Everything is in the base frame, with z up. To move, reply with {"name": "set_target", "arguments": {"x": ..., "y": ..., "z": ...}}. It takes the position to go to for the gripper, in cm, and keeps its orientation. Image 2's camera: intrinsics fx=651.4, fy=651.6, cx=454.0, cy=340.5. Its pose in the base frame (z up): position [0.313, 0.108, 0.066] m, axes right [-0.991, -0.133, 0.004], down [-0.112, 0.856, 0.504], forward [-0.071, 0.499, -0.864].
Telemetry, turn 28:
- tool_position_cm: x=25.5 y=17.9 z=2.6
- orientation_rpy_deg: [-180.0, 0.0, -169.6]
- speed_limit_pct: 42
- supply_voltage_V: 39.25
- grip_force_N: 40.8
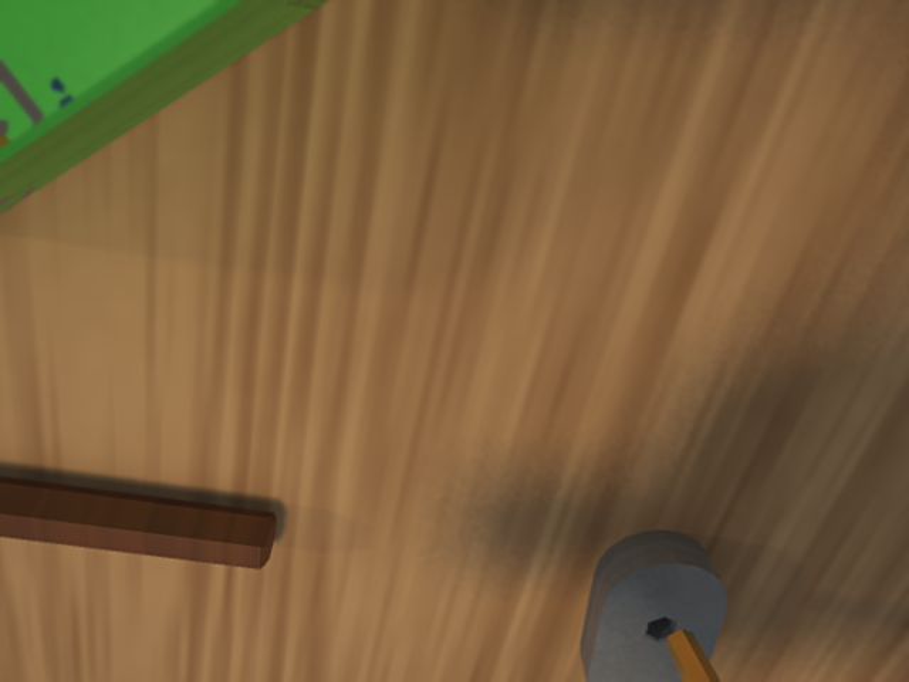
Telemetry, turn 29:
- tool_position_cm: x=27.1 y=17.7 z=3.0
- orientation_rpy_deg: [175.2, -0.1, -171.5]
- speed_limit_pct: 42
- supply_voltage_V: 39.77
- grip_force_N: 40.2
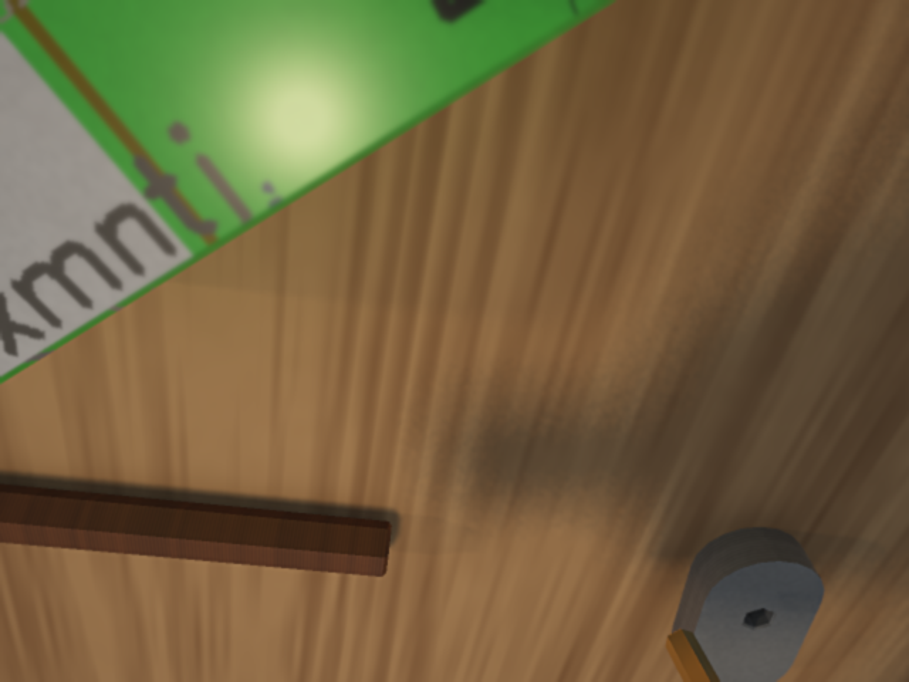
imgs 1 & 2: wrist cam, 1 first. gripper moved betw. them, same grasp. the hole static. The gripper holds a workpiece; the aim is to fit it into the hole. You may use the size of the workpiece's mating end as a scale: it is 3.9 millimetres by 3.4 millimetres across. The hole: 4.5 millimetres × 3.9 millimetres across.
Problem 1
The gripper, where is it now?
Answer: x=27.1 y=17.7 z=3.0
